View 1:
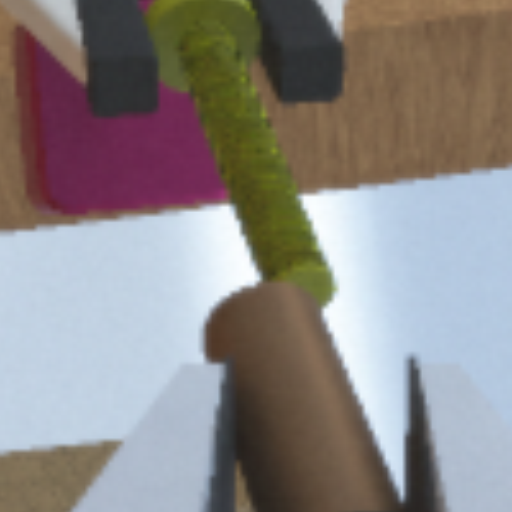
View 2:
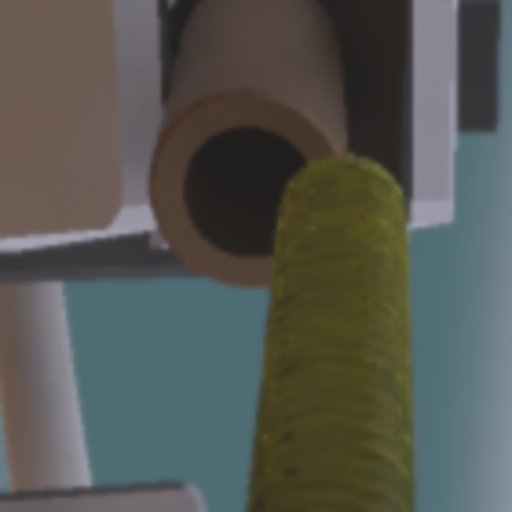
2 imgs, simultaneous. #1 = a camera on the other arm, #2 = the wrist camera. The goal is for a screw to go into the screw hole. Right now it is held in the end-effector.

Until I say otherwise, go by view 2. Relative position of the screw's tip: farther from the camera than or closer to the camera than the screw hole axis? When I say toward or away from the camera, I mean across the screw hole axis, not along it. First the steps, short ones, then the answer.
View 2: tip at [343, 214], screw hole at [249, 193]
View 1: tip at [303, 295], screw hole at [262, 330]
Let g be the gap along the axis, d the offset away from view 2's camera, and s the offset to the right in view 2
s ≈ 5.8 mm
In view 2 it looks 0.5 mm out along the axis: 0.29 g + 0.95 d - 0.08 s = 0.5
In view 1 it looks 2.0 mm out along the axis: 0.63 g + 0.74 d - 0.21 s = 2.0
Solving: g = 6.1 mm, d = -0.8 mm
Answer: closer

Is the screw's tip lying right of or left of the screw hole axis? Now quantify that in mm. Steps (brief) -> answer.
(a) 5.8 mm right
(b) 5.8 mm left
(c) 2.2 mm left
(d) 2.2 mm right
Tip at [343, 214], screw hole at [249, 193]
Gap along the axis ≈ 6.1 mm
Pushed straight in, it lands at [341, 184]
Its miss has a component of 91.7 px right
Scale that way ≈ 15.73 px/mm
Offset = 91.7 / 15.73 = 5.8 mm
Answer: a

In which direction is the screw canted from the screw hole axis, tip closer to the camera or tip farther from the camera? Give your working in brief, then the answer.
If it were straight, the screw would be seen about 18° from end-on
It's seen about 24° from end-on
Its back end leans 24 - 18 = 6° farther from the camera, so its tip points closer to the camera
Answer: closer

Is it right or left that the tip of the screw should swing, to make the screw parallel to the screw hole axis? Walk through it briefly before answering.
Tip at [343, 214]
30 mm back along its center line: [332, 479]
If it were straight, that would be at [355, 415]
The difference has a component of 20.6 px left
At about 21.22 px/mm, that's 20.6 / 21.22 = 1.0 mm
Its back end leans asin(1.0 / 30) = 2° that way, so its tip points right
Answer: left
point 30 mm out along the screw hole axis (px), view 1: [207, 178]
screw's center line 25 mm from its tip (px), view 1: [247, 155]
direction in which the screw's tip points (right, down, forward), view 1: [0.26, 0.55, -0.79]
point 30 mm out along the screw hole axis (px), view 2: [234, 377]
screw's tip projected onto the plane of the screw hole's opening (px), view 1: [317, 329]

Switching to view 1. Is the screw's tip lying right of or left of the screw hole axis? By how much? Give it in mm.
5.3 mm right

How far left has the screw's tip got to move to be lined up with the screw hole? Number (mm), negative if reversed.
5.3
